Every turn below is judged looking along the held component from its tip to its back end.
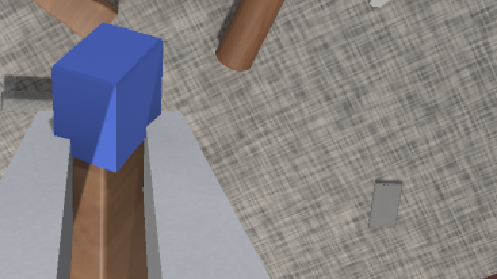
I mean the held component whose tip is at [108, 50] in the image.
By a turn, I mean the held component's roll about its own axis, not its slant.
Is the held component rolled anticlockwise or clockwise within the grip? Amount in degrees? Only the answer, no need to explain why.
29° clockwise

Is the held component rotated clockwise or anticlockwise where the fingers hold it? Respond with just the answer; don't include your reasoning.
clockwise
